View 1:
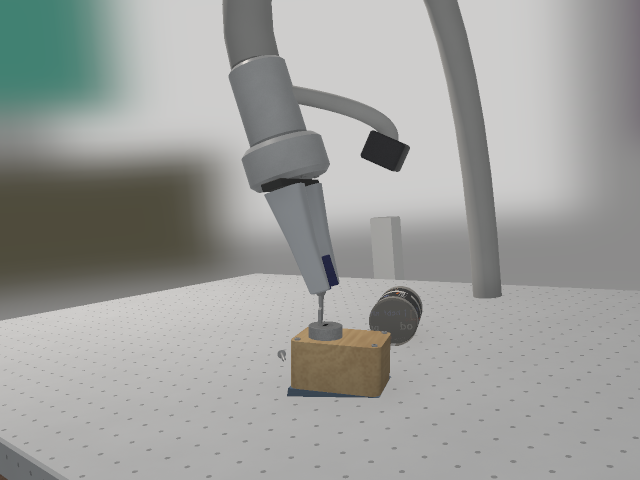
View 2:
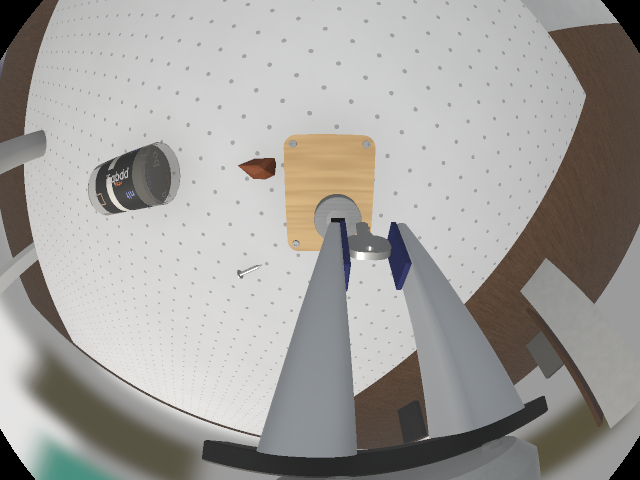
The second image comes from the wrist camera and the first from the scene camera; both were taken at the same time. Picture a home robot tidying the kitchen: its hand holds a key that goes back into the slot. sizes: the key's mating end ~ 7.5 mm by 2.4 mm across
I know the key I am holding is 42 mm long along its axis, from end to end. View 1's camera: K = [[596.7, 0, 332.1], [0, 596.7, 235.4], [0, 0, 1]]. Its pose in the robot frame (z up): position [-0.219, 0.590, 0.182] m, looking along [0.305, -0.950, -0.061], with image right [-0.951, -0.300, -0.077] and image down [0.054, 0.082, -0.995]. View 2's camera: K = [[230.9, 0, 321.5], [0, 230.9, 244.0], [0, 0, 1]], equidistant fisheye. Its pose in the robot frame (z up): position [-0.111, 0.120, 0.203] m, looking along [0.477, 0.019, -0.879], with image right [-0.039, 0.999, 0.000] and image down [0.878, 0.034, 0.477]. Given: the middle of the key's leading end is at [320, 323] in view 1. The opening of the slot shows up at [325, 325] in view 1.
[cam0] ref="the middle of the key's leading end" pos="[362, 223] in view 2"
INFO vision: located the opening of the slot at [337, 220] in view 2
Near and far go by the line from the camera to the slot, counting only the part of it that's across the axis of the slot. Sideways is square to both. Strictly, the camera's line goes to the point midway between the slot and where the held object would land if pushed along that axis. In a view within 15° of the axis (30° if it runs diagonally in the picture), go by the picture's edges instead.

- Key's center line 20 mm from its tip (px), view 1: [321, 298]
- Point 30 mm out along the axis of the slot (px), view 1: [325, 288]
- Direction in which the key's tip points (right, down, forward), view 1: [-0.03, 1.00, 0.00]
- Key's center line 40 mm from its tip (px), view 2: [369, 254]
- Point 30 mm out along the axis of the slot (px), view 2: [342, 239]
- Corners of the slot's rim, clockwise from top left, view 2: [330, 217], [345, 217], [344, 223], [330, 223]
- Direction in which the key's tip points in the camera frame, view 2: [0.09, -0.39, 0.92]
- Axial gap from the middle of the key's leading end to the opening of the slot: 0.4 cm
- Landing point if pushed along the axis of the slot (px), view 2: [361, 221]
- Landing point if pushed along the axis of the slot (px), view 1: [320, 328]

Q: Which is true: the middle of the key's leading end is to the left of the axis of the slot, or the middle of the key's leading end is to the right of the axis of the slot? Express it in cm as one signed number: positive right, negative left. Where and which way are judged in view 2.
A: +1.3

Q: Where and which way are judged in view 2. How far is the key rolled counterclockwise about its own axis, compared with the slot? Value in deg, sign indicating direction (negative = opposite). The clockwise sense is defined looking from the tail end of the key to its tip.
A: 0

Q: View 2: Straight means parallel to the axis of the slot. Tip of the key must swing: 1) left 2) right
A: 1

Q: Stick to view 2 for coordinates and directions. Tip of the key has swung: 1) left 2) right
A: 2

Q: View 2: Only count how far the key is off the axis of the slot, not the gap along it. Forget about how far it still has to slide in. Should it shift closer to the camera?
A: Yes

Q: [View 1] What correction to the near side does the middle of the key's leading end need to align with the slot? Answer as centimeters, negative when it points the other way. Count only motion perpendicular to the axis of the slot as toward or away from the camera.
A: -1.3

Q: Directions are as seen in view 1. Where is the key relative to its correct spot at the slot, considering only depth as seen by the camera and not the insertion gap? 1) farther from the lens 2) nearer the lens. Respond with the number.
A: 2
